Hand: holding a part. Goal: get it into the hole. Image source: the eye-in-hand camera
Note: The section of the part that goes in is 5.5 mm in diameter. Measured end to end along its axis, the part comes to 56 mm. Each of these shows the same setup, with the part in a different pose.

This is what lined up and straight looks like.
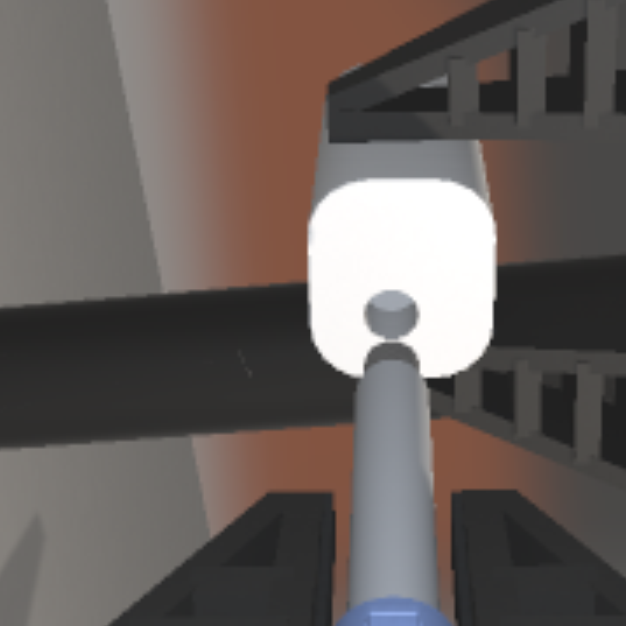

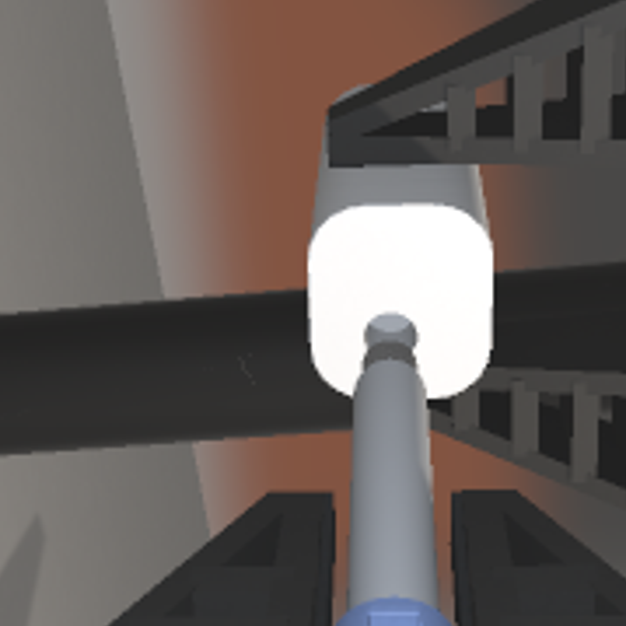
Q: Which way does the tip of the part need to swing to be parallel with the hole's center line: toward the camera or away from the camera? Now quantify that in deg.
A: 0°

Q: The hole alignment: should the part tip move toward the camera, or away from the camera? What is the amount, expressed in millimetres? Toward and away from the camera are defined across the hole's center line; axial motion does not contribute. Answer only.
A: away, 3.0 mm

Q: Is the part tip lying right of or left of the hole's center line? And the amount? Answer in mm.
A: left, 0.1 mm
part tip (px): (389, 363)
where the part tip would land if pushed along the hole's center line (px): (389, 311)

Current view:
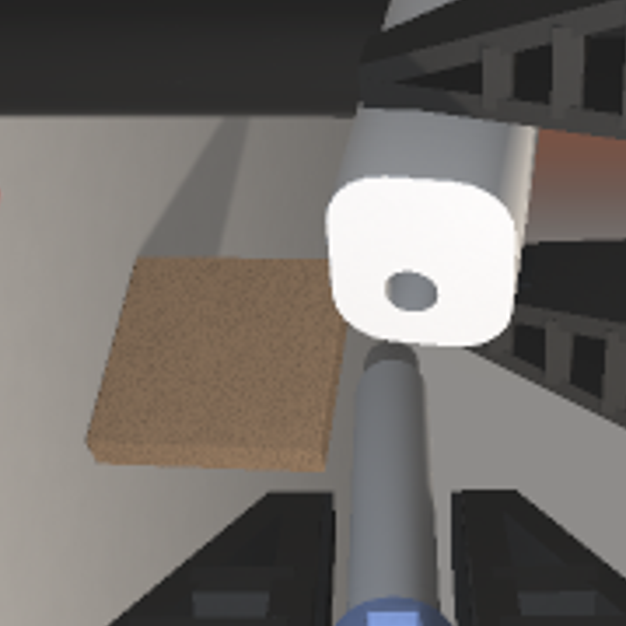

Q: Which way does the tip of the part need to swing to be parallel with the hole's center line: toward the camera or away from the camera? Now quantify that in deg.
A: toward, 19°

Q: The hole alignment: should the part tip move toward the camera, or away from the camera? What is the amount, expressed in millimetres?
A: away, 1.7 mm
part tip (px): (391, 363)
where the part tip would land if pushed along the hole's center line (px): (410, 280)

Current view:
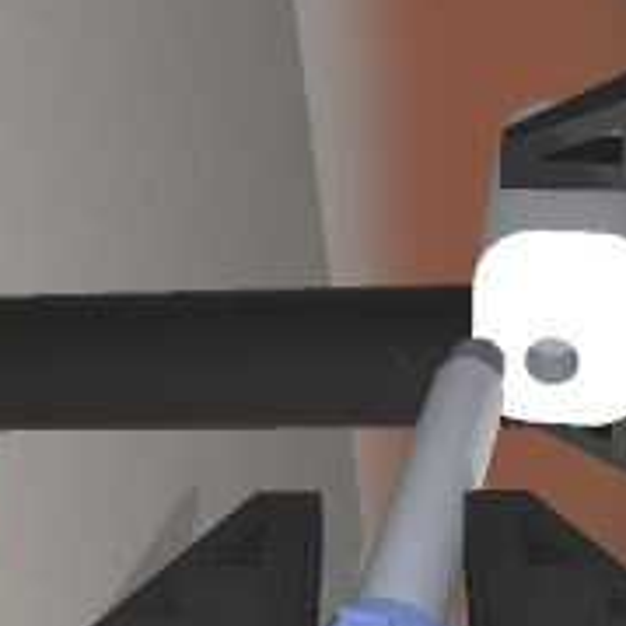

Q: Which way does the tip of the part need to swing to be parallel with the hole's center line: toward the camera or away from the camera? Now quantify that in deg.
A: away, 1°

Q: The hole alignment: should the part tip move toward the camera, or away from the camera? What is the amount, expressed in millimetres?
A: away, 6.1 mm

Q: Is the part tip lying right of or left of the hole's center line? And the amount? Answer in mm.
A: left, 7.4 mm
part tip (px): (478, 360)
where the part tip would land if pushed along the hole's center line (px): (487, 304)

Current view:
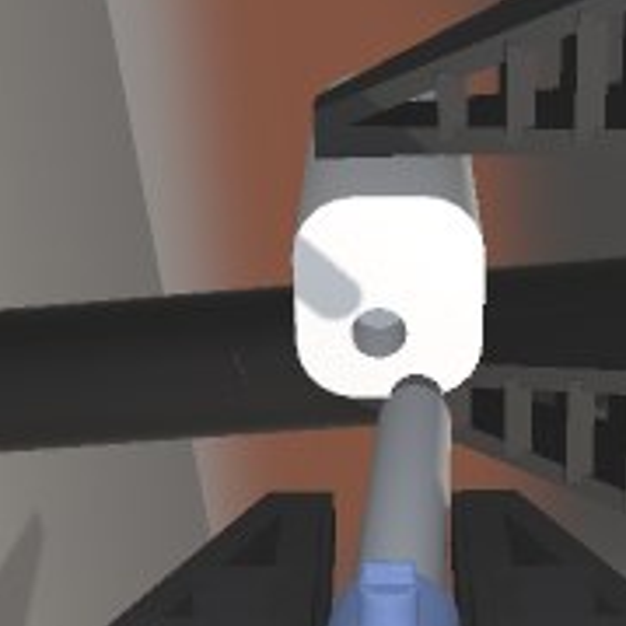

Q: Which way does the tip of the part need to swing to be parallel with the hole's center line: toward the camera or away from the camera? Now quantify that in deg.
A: toward, 8°

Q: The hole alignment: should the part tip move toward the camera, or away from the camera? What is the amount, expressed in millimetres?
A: toward, 3.2 mm

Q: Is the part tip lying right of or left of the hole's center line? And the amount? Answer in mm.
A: right, 3.8 mm
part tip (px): (417, 398)
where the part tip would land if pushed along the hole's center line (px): (415, 359)

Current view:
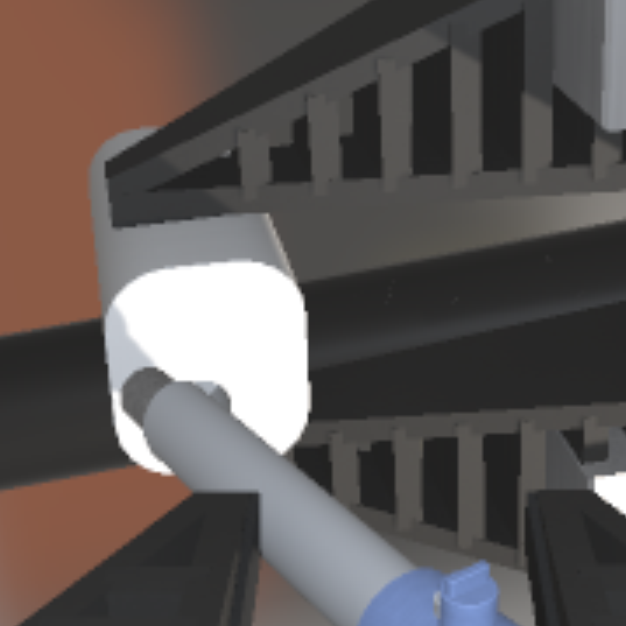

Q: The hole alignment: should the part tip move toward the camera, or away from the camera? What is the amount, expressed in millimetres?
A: away, 3.8 mm

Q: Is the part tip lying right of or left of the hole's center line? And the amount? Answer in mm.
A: left, 5.2 mm
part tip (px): (144, 392)
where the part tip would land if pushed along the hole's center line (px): (143, 382)

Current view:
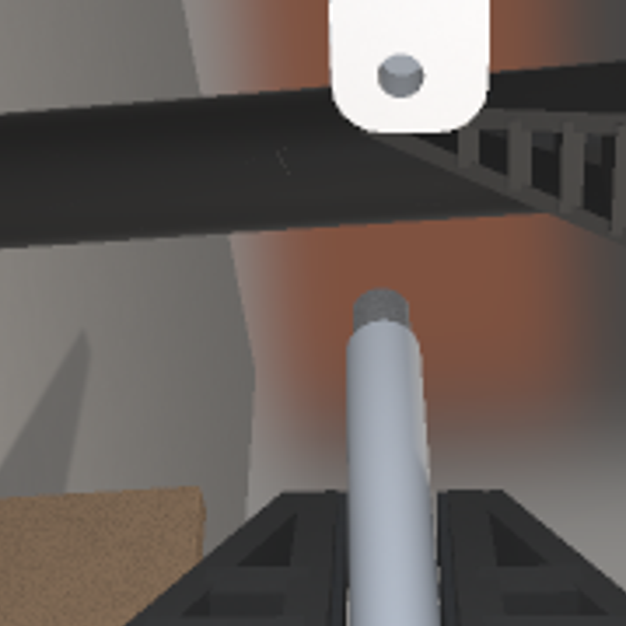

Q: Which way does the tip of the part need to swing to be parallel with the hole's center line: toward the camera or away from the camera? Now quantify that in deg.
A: away, 5°

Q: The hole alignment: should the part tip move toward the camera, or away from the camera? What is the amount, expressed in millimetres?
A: toward, 3.0 mm

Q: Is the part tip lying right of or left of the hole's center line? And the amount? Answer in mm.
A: left, 0.6 mm
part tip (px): (380, 309)
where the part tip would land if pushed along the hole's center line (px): (394, 98)

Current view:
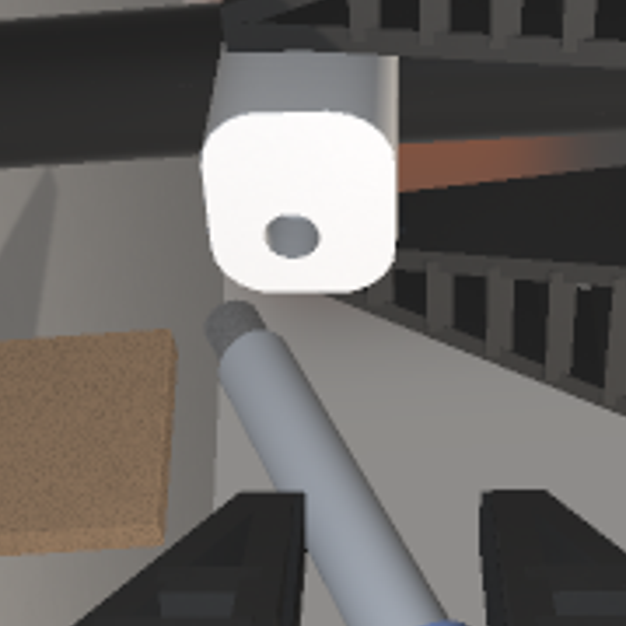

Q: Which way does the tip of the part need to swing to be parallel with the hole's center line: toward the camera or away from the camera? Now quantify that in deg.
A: toward, 5°

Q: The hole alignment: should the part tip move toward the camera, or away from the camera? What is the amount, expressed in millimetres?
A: away, 0.8 mm

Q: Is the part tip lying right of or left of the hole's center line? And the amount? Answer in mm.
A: left, 5.0 mm
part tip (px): (230, 321)
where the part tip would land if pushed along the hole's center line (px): (244, 224)
